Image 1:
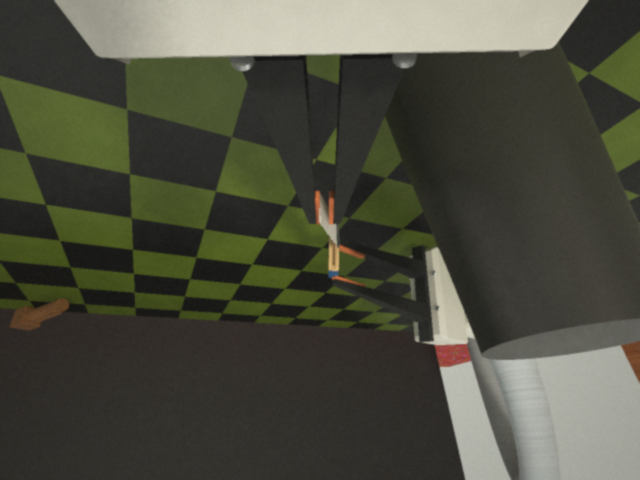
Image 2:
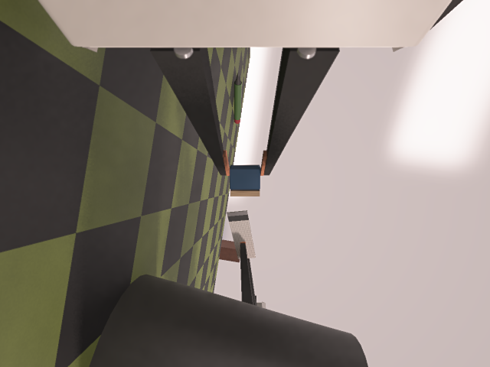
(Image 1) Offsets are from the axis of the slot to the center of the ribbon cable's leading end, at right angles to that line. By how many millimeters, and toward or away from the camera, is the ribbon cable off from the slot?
6.5 mm away from the camera.
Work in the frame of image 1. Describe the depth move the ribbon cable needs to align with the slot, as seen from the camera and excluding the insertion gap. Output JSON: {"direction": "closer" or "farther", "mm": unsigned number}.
{"direction": "closer", "mm": 6.5}
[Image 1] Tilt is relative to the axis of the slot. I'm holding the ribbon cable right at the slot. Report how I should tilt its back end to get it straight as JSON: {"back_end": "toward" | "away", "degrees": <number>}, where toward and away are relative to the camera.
{"back_end": "away", "degrees": 9}
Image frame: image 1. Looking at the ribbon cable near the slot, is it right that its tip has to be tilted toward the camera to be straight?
Yes
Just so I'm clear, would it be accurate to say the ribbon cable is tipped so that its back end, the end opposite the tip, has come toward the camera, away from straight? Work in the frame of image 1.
Yes
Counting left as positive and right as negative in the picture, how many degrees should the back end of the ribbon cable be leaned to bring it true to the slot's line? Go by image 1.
-11°
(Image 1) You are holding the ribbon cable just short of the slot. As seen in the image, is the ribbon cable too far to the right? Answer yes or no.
Yes
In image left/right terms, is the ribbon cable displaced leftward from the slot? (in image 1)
No
